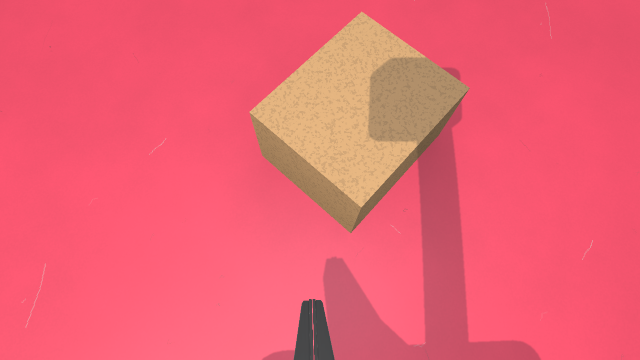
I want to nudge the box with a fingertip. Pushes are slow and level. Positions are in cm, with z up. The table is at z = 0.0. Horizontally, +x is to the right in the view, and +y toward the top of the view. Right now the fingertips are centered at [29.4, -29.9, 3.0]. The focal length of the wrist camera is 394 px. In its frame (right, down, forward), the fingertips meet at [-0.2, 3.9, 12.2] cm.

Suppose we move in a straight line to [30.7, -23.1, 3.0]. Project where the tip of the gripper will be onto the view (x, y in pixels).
[349, 112]

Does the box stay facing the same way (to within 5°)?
Yes

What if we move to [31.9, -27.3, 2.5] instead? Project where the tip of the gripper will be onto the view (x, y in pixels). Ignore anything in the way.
[383, 225]
